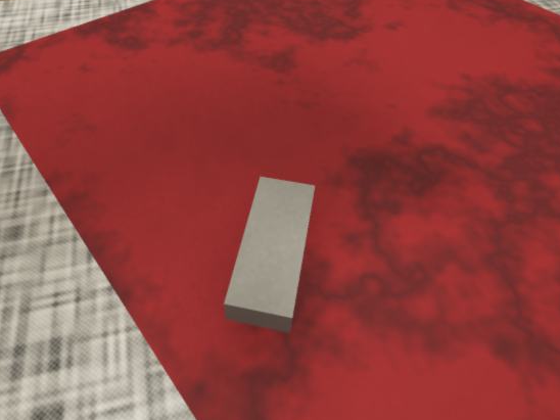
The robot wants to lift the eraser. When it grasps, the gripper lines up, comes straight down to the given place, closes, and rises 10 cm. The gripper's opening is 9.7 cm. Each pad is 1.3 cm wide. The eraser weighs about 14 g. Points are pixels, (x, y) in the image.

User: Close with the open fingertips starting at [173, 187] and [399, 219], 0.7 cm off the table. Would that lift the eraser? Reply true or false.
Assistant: true
